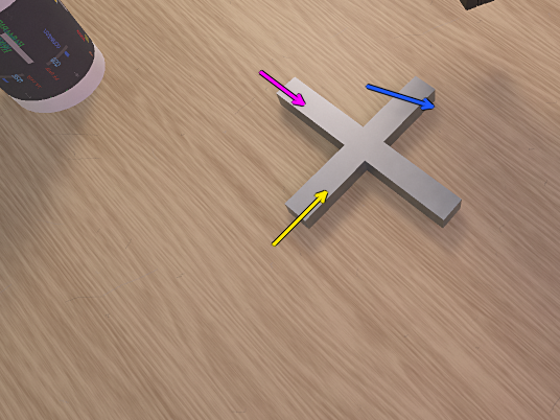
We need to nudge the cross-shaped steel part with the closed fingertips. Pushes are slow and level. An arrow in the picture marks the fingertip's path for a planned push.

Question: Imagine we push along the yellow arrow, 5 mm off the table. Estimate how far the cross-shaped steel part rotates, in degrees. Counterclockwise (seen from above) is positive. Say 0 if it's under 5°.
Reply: 0
